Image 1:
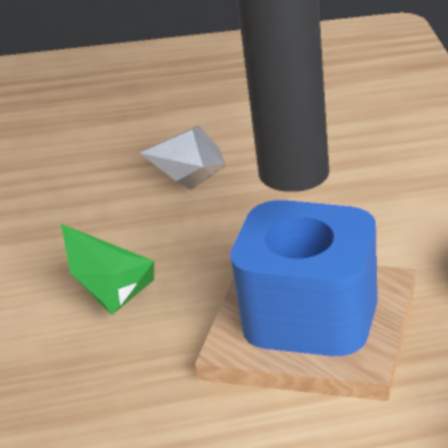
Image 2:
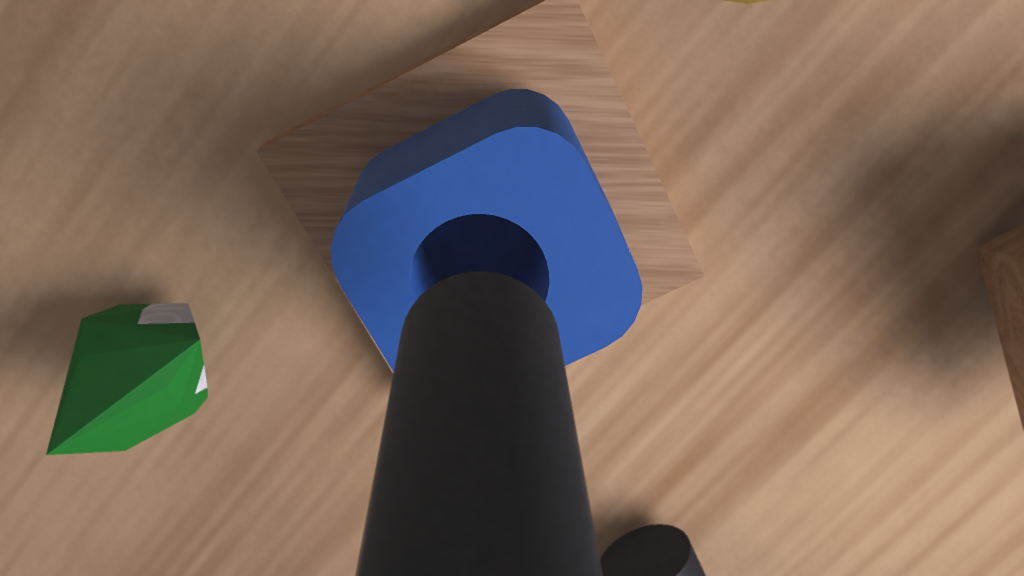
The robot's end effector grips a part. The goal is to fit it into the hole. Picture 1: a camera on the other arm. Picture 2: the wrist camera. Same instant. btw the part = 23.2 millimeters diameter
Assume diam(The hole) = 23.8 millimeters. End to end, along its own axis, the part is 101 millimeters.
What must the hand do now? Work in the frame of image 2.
It's lined up and straight, so push it straight in.
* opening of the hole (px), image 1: (299, 237)
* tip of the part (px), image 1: (294, 172)
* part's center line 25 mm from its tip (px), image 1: (287, 102)
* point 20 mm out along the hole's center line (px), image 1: (295, 188)
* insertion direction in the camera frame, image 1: [-0.02, 0.71, 0.71]
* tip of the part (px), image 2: (480, 346)
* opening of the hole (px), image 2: (479, 281)
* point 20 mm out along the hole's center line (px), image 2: (479, 328)
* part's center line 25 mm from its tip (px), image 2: (479, 433)
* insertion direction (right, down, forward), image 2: [-0.03, -0.37, 0.93]
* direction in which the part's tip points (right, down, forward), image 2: [-0.03, -0.37, 0.93]
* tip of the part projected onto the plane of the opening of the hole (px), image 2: (480, 280)
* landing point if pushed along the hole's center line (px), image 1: (300, 237)
